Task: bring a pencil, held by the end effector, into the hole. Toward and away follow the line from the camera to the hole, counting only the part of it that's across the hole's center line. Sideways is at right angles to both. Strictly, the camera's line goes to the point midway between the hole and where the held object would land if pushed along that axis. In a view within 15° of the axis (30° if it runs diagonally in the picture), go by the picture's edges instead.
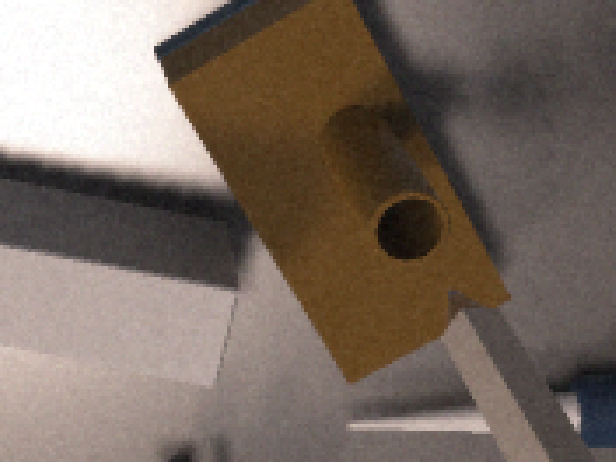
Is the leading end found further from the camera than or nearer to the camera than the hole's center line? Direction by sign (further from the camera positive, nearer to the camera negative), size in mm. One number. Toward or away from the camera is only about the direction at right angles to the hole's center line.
-0.2
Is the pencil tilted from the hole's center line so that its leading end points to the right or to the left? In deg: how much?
0.7 deg right
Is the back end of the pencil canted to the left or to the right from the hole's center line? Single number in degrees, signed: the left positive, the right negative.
0.7
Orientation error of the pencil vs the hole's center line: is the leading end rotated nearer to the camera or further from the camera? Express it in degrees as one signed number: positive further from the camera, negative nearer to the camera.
0.7
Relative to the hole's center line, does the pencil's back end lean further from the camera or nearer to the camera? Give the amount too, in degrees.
0.7 deg nearer
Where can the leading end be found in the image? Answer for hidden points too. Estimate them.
(451,292)
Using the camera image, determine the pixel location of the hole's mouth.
(410,229)
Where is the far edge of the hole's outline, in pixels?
(425,254)
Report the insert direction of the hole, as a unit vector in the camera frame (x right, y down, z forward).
[-0.03, -0.43, 0.90]
